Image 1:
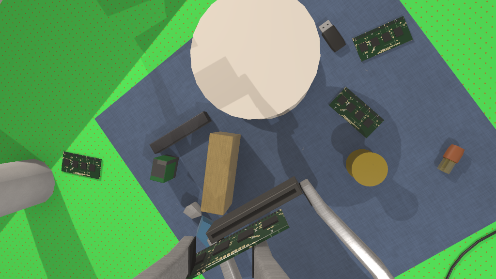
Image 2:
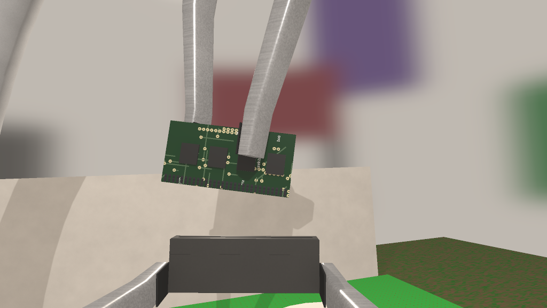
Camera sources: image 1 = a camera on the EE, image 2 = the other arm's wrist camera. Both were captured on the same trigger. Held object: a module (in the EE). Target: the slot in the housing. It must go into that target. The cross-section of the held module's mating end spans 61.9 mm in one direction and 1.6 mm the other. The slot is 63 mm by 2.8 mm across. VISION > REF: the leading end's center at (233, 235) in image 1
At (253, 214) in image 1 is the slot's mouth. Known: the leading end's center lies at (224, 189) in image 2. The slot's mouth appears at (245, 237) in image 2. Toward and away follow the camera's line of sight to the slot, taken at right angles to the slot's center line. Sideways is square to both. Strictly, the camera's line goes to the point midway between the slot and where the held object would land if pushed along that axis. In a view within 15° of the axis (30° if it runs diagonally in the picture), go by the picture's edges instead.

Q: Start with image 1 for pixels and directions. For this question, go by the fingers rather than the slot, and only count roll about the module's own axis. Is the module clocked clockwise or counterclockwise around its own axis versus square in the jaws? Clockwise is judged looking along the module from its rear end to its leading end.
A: Counterclockwise
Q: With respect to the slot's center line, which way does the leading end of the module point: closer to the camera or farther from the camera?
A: Farther
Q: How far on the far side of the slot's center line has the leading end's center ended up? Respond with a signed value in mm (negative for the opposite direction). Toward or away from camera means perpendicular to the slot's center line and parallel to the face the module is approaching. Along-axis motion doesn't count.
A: 8
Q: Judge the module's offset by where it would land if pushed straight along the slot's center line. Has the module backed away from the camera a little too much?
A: Yes
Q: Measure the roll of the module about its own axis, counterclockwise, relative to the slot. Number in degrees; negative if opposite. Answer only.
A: -3
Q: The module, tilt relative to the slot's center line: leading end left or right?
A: Left
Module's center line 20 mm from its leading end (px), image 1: (230, 249)
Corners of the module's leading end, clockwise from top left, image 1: (185, 258), (279, 209), (280, 211), (187, 261)
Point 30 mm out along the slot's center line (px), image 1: (247, 231)
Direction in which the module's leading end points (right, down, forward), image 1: [0.00, 0.01, 1.00]
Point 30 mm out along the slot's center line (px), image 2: (246, 173)
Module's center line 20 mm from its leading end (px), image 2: (230, 148)
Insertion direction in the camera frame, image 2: [-0.01, 1.00, -0.10]
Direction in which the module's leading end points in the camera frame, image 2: [-0.12, 0.99, -0.09]
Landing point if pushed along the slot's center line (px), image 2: (223, 237)
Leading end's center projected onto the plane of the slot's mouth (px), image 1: (239, 221)
